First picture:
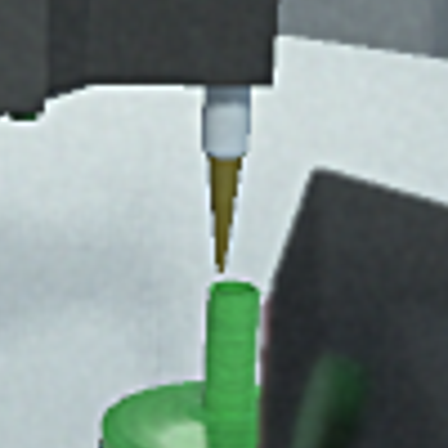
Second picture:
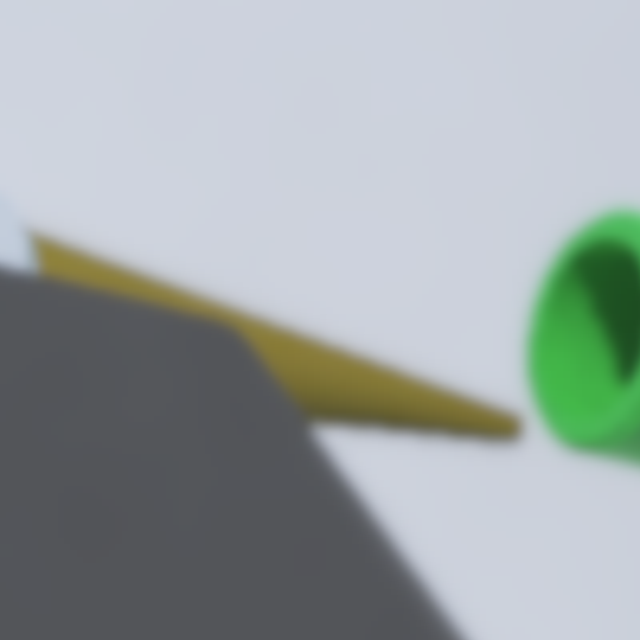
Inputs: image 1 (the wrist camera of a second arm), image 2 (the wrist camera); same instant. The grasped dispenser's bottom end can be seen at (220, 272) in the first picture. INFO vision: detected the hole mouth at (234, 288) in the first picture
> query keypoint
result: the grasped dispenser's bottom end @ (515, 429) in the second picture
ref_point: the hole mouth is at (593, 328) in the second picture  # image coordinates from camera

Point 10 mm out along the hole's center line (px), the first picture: (237, 235)
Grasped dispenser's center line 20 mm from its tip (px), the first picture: (224, 166)
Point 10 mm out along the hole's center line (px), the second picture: (364, 270)
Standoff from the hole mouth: 1.6 mm
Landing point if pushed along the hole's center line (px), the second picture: (550, 438)
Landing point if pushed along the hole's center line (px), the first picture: (220, 280)
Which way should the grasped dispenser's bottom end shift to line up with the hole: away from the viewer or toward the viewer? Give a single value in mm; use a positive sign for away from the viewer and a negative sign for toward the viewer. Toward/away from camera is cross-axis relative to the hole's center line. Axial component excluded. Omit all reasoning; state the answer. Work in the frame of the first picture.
-3.8
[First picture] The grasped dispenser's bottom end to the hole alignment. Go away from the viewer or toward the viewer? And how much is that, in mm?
Toward, 3.8 mm
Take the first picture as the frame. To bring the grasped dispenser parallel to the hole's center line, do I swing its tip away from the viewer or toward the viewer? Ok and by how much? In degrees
0°
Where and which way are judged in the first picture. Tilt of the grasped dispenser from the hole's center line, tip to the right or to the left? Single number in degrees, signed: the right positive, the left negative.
1
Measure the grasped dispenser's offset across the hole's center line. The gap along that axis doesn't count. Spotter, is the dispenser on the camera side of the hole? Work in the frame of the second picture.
No
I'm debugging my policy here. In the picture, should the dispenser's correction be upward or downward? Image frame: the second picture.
Upward
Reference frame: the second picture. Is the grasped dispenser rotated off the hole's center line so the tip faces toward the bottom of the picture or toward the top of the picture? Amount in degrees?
Up, 1°
